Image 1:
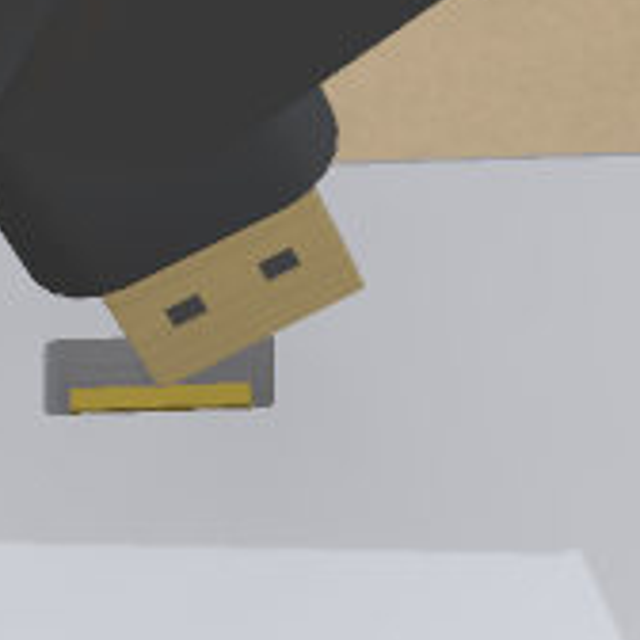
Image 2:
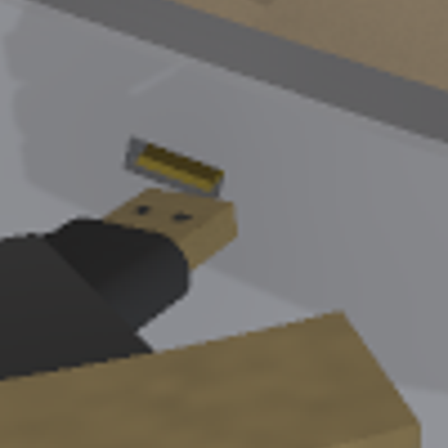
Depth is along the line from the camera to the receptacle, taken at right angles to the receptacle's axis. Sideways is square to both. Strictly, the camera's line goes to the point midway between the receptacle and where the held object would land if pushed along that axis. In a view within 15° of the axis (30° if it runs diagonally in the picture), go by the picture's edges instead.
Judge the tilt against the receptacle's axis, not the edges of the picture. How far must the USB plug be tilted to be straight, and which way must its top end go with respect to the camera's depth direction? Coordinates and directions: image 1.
2.4 degrees, top end away from the camera
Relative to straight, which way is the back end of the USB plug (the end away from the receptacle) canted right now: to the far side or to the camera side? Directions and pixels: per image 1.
Camera side
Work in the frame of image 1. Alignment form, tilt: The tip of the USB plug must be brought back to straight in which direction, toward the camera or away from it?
The tip must be brought back 2.4° toward the camera.
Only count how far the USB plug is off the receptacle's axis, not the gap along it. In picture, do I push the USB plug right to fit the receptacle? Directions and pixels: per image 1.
No
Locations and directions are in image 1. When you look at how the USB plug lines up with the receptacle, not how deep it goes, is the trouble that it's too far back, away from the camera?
No
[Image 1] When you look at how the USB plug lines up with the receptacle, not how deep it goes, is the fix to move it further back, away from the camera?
Yes
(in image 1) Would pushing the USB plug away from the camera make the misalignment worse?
No
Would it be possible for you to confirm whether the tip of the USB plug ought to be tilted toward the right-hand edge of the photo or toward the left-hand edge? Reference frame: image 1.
It ought to be tilted toward the left-hand edge.
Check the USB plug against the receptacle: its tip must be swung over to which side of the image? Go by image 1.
Left
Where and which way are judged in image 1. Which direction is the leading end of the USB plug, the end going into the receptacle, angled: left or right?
right
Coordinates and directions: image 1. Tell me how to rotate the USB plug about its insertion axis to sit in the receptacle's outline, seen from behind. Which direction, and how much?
Clockwise, 20.3 degrees
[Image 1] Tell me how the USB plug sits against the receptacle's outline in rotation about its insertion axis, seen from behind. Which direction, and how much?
Counterclockwise, 20.3 degrees
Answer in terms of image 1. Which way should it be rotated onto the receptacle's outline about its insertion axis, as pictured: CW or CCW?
CW
